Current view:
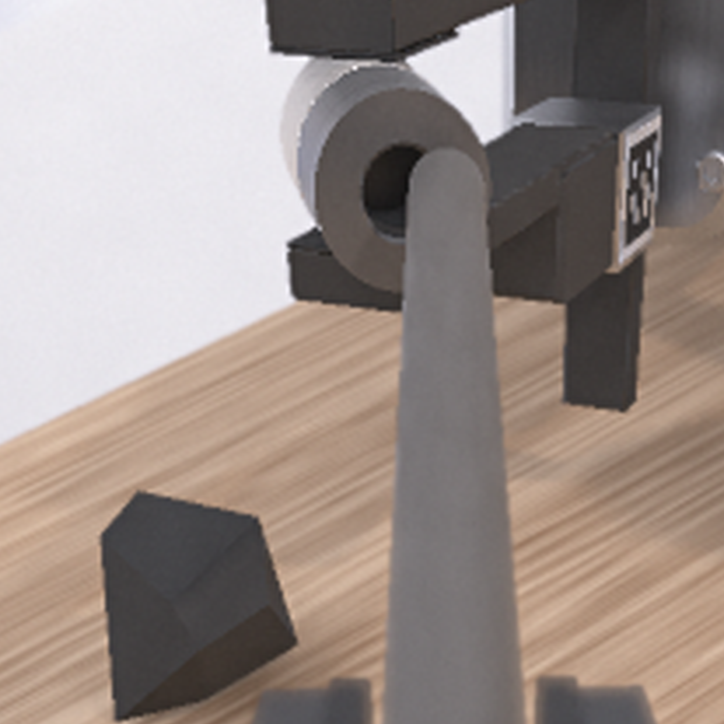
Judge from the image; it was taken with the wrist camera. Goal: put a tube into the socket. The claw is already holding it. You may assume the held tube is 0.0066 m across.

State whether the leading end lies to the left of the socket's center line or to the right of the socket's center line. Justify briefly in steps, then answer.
Leading end at (446, 191), socket at (403, 194)
Gap along the axis ≈ 2.6 mm
Pushed straight in, it lands at (440, 184)
Its miss has a component of 37.1 px to the right
Scale that way ≈ 11.11 px/mm
Offset = 37.1 / 11.11 = 3.3 mm
Answer: right
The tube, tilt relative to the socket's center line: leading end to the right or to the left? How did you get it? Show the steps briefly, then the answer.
Leading end at (446, 191)
50 mm back along its center line: (449, 426)
If it were straight, that would be at (614, 385)
The difference has a component of 159.7 px to the left
At about 15.6 px/mm, that's 159.7 / 15.6 = 10.2 mm
Its rear end leans asin(10.2 / 50) = 12° that way, so its leading end points to the right
Answer: right
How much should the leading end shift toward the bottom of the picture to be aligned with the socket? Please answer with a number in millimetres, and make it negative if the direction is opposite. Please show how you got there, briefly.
Leading end at (446, 191), socket at (403, 194)
Gap along the axis ≈ 2.6 mm
Pushed straight in, it lands at (440, 184)
Its miss has a component of 8.1 px toward the top of the picture
Scale that way ≈ 12.8 px/mm
Offset = 8.1 / 12.8 = 0.6 mm
Answer: 0.6
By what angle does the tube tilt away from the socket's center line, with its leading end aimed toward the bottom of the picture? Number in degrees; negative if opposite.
-2
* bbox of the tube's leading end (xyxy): [408, 148, 483, 232]
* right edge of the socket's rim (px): (443, 191)
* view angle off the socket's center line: 16°
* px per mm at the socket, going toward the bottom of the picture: 12.8
